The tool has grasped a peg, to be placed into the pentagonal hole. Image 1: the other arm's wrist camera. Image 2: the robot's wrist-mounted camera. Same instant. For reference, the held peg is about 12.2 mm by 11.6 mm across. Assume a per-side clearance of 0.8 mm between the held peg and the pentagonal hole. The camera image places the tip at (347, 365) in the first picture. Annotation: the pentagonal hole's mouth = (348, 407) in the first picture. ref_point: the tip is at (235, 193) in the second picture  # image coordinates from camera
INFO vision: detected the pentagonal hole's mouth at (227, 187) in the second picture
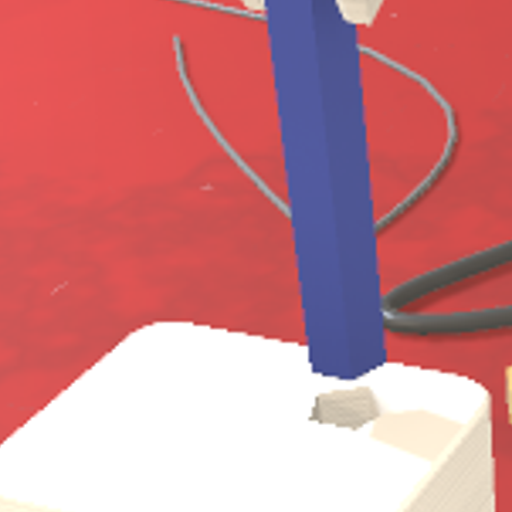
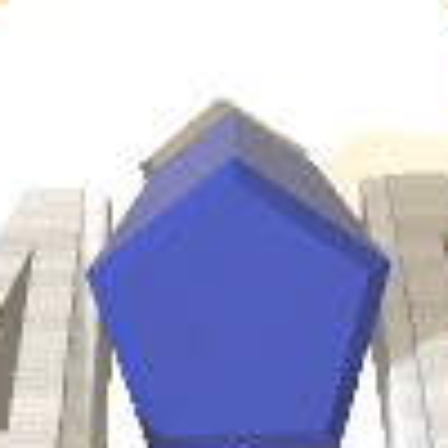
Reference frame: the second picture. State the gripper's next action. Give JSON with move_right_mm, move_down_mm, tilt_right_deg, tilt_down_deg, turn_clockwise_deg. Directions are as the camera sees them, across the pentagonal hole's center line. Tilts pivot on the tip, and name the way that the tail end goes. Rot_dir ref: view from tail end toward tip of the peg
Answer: {"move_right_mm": -0.6, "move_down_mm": 0.1, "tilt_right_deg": 0, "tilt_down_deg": 0, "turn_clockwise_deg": -2}
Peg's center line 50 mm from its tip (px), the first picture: (314, 52)
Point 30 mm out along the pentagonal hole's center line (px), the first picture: (330, 236)
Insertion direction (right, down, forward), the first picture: [0.04, 0.77, 0.64]
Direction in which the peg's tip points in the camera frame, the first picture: [0.04, 0.77, 0.64]
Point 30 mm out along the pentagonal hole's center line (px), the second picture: (227, 219)
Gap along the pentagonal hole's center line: 7.9 mm
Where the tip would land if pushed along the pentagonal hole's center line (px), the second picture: (235, 186)
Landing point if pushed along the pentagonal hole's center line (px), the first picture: (352, 407)
